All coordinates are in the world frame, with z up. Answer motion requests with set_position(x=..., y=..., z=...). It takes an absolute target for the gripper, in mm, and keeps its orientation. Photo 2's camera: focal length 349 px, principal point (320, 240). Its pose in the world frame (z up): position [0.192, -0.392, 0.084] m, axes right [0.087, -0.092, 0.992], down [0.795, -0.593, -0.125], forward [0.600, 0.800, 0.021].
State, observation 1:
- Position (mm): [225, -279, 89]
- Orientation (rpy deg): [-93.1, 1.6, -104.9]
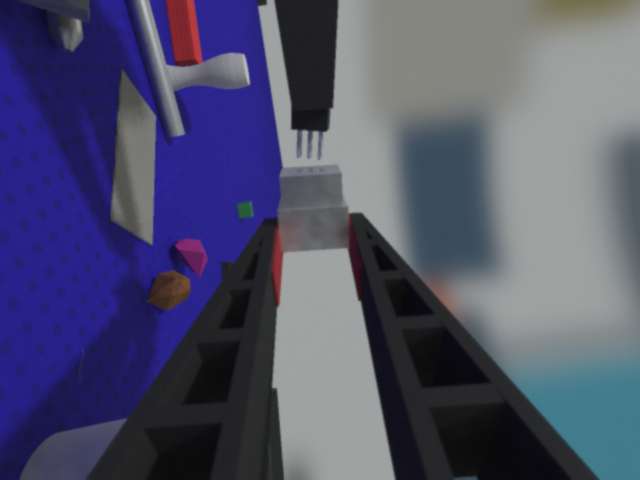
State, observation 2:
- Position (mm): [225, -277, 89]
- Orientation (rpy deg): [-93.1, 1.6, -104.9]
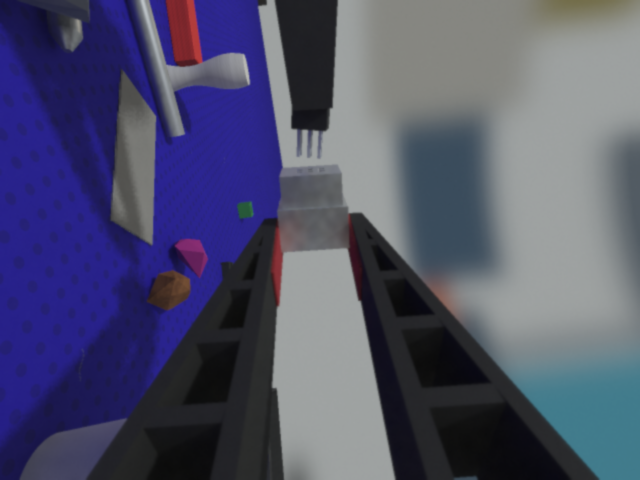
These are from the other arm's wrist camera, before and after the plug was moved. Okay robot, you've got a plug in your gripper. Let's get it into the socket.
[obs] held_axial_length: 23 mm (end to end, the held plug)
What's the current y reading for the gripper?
-277 mm

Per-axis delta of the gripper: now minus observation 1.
[0, 2, 0]

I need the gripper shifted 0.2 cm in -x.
set_position(x=223, y=-277, z=89)
